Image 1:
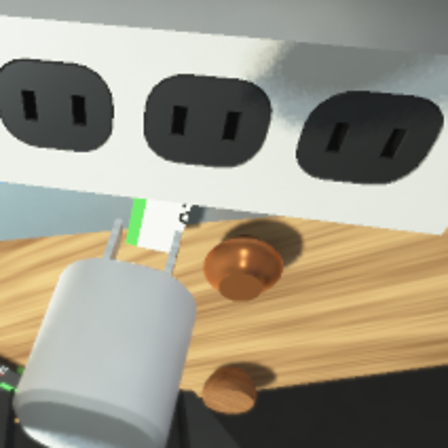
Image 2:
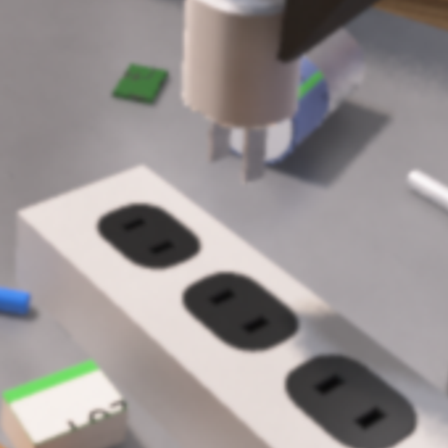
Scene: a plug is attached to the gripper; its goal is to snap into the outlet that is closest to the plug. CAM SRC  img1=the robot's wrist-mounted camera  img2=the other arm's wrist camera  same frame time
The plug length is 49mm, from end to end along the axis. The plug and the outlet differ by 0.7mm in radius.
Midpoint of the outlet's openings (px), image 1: [205, 124]
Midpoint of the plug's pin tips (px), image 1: [148, 234]
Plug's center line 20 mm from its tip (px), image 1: [125, 307]
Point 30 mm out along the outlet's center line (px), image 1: [190, 214]
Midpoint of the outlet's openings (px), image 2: [239, 309]
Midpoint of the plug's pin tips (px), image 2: [235, 169]
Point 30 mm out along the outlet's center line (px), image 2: [252, 213]
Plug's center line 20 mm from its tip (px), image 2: [239, 97]
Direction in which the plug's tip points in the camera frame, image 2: [-0.01, 0.93, 0.36]
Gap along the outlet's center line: 38.0 mm
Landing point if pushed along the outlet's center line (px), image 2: [220, 291]
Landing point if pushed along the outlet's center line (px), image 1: [171, 117]
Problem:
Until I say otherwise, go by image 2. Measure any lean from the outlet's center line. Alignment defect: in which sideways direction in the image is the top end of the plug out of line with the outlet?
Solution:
Left
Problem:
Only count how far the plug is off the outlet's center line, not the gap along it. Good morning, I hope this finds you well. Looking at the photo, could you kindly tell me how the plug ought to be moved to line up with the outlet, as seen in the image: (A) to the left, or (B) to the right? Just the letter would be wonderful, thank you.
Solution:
B
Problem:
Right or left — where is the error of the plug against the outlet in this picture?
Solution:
Left
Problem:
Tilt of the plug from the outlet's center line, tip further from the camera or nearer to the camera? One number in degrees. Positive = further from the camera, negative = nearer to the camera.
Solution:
-3
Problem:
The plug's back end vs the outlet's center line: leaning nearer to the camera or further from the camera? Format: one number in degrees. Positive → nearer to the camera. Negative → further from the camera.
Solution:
-3
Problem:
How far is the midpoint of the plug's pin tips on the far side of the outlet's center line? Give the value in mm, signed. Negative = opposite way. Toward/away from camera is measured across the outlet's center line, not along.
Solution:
6.3
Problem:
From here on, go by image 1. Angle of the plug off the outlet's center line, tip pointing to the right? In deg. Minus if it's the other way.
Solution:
4
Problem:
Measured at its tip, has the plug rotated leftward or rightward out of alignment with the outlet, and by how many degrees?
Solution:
Rightward, 4°
